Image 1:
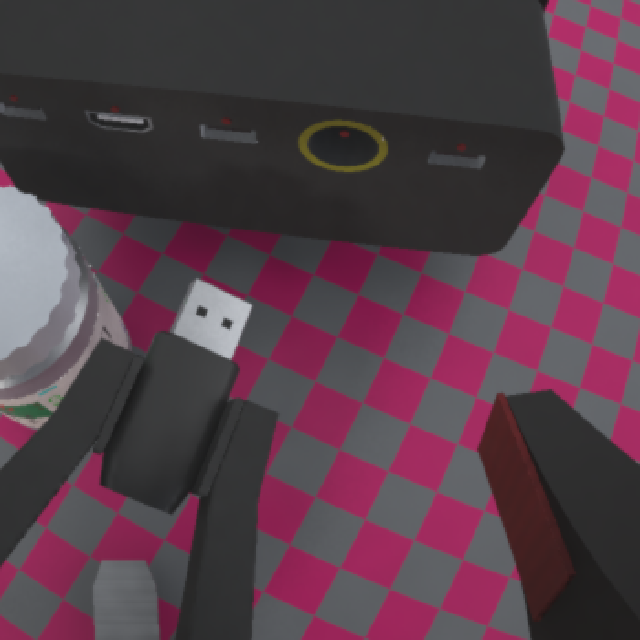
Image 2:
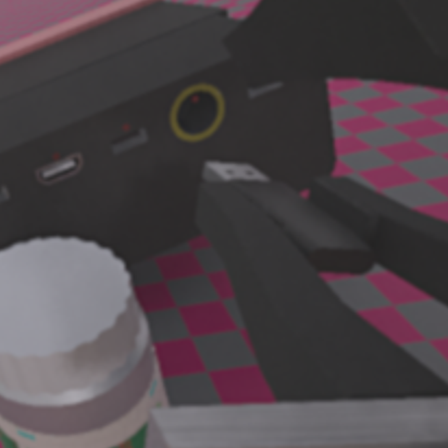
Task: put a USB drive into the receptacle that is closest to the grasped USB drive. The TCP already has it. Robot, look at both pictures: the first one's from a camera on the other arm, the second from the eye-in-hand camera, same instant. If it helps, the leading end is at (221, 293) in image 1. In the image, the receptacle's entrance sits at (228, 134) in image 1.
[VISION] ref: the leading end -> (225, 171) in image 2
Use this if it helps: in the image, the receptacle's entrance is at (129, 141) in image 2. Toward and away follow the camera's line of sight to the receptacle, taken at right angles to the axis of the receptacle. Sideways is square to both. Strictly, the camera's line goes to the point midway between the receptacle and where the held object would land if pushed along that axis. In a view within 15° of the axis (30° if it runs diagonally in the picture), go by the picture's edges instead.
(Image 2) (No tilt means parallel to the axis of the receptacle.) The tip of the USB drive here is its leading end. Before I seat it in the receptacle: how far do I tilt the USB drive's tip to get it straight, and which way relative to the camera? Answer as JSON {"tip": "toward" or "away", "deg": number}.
{"tip": "toward", "deg": 7.1}

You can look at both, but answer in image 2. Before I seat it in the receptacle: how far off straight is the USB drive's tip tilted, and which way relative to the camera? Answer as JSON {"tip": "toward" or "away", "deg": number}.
{"tip": "away", "deg": 7.1}

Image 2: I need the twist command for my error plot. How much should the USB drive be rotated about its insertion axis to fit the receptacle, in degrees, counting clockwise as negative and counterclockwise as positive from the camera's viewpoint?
23.7°

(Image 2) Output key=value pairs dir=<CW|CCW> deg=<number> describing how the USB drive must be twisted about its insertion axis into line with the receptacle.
dir=CCW deg=23.7

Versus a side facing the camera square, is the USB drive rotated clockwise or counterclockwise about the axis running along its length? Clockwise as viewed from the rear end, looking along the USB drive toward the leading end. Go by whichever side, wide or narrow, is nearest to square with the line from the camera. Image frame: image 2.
Counterclockwise

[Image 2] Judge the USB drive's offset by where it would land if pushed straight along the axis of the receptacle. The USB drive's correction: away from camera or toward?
Toward the camera.

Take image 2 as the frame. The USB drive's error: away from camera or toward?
Away from the camera.
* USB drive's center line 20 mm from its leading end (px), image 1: (182, 388)
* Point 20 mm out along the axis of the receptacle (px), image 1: (211, 212)
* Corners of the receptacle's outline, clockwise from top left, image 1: (200, 124), (255, 130), (256, 143), (202, 137)
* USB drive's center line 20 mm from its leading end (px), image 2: (271, 207)
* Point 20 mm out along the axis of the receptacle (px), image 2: (166, 161)
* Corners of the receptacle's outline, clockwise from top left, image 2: (110, 141), (144, 127), (147, 140), (114, 154)
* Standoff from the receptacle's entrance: 37.9 mm
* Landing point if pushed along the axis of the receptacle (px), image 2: (143, 130)
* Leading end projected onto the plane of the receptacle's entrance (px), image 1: (252, 132)

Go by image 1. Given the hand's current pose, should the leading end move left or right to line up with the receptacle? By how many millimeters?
5.2 mm left
